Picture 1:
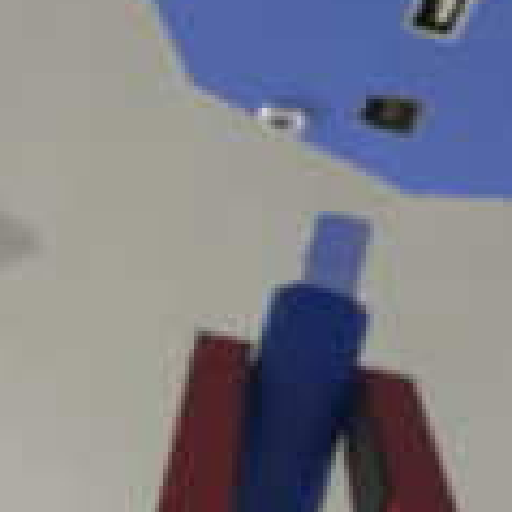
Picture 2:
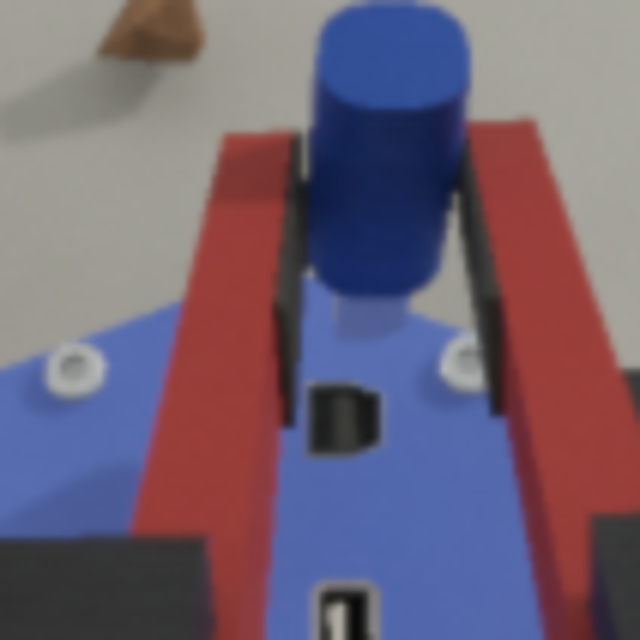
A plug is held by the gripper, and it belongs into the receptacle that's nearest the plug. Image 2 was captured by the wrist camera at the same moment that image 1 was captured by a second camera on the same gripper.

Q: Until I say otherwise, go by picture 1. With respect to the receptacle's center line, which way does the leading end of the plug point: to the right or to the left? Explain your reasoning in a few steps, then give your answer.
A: Leading end at (341, 228)
30 mm back along its center line: (287, 432)
If it were straight, that would be at (305, 436)
The difference has a component of 18.2 px to the left
At about 8.04 px/mm, that's 18.2 / 8.04 = 2.3 mm
Its tail end leans asin(2.3 / 30) = 4° that way, so its leading end points to the right
Final answer: right
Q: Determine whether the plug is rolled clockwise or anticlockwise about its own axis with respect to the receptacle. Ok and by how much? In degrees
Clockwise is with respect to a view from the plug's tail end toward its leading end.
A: anticlockwise, 1 degree
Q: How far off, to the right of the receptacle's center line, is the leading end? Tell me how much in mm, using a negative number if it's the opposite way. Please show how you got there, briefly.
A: Leading end at (341, 228), receptacle at (390, 113)
Gap along the axis ≈ 16.3 mm
Pushed straight in, it lands at (358, 129)
Its miss has a component of 29.3 px to the left
Scale that way ≈ 7.19 px/mm
Offset = 29.3 / 7.19 = 4.1 mm
Final answer: -4.1
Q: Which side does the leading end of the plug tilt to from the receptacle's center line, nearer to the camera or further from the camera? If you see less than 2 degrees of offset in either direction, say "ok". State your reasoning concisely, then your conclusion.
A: If it were straight, the plug would be seen about 61° from end-on
It's seen about 60° from end-on
Its tail end leans 61 - 60 = 1° nearer to the camera, so its leading end points further from the camera
Final answer: ok
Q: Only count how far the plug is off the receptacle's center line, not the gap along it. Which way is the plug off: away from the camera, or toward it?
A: away
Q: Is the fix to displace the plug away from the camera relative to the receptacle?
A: No
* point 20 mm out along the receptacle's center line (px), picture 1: (371, 239)
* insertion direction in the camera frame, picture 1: [0.17, -0.91, 0.39]
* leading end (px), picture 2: (368, 305)
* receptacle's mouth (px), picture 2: (344, 419)
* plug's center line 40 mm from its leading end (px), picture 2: (390, 85)
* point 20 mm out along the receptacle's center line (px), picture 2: (335, 340)
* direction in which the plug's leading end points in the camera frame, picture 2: [-0.04, 0.54, 0.84]
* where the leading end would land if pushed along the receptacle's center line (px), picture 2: (373, 371)
